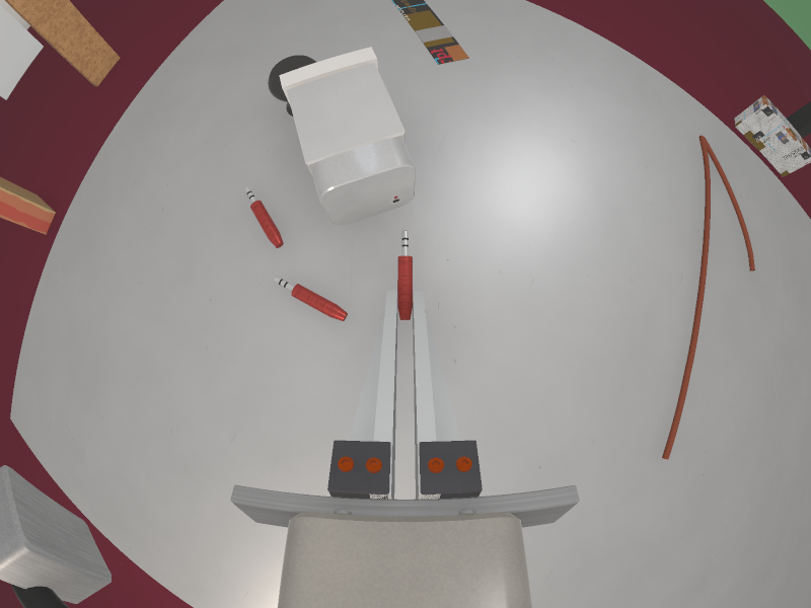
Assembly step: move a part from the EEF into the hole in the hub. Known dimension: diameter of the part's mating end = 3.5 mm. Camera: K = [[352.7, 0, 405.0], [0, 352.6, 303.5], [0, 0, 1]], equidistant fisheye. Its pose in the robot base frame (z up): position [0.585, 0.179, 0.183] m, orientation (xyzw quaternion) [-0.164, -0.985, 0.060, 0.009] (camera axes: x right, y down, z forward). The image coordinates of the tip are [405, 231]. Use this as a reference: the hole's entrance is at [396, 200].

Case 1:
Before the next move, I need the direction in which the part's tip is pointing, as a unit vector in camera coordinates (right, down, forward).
[0.00, -0.99, 0.11]
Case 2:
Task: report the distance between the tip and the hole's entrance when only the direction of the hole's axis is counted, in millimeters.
16.9 mm
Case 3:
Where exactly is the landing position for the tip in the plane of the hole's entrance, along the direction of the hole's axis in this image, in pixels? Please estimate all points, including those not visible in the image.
[394, 202]
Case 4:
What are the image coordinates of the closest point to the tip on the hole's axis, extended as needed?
[406, 229]
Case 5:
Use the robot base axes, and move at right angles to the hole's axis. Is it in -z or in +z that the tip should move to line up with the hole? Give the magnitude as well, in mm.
+z, 1.9 mm
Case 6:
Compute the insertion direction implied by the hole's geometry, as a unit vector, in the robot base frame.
[0.00, -1.00, 0.00]
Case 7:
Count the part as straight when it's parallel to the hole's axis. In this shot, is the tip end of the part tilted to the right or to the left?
It's tilted to the right.
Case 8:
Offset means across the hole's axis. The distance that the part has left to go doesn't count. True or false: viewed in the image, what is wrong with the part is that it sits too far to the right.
False
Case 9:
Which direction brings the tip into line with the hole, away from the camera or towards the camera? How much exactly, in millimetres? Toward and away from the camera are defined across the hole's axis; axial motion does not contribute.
towards, 1.8 mm
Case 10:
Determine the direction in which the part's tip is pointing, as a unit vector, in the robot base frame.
[-0.32, -0.95, 0.01]
